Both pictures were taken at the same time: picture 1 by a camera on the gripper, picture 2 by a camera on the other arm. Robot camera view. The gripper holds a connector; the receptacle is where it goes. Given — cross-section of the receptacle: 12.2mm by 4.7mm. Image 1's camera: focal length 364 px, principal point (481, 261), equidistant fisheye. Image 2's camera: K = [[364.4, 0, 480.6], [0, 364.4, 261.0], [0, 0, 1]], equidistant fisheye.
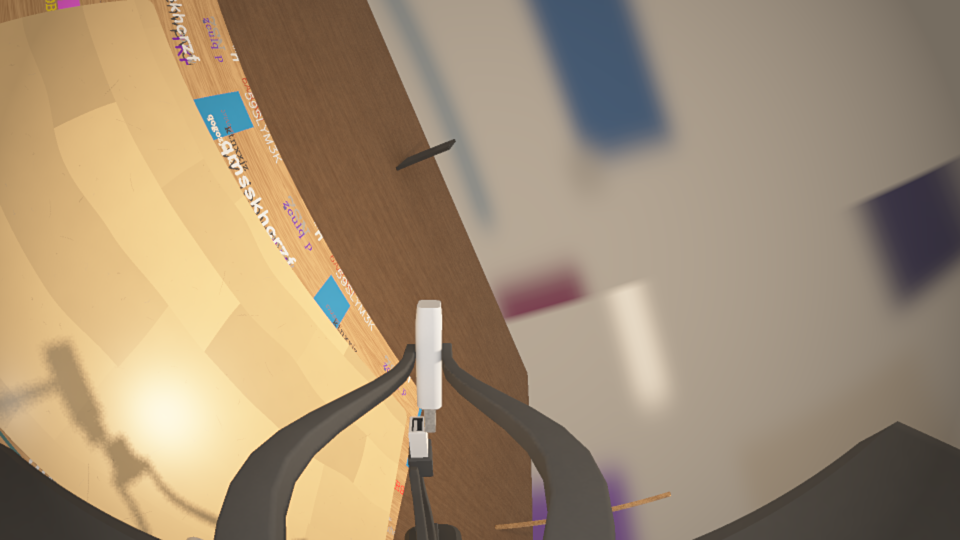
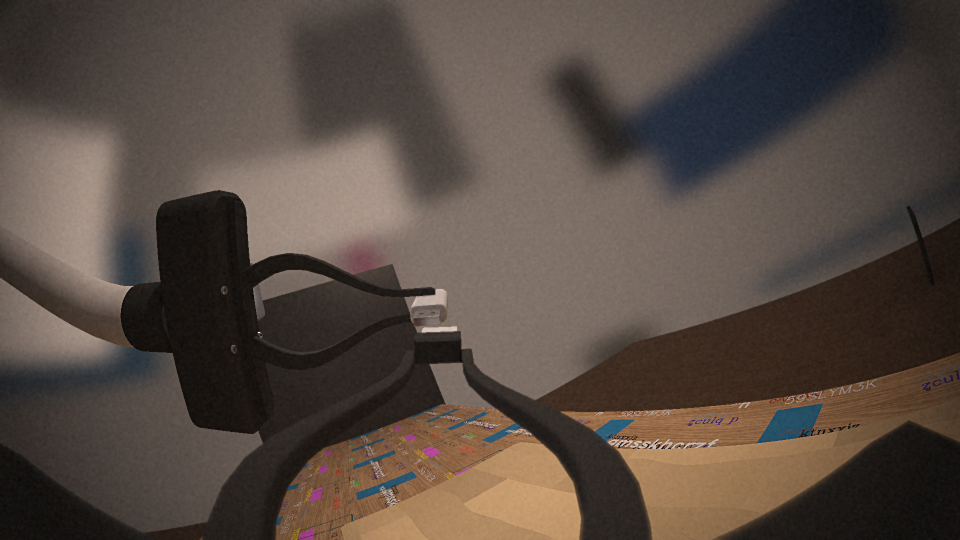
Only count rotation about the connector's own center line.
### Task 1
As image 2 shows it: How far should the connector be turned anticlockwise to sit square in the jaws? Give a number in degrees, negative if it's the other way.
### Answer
0
